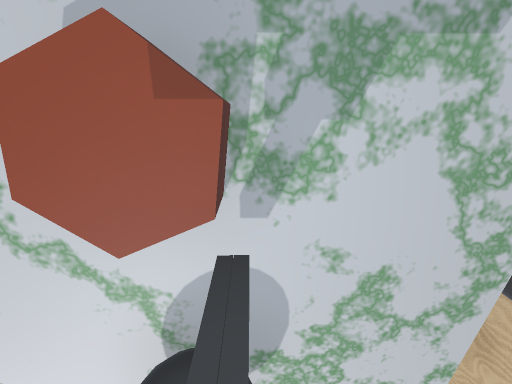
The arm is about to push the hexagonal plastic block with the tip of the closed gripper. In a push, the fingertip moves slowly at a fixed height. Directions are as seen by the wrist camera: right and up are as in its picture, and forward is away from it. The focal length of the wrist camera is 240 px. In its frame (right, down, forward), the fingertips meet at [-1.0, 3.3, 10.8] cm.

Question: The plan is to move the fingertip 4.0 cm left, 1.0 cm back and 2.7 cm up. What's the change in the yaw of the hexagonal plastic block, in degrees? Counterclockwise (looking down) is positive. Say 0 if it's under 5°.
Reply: -20
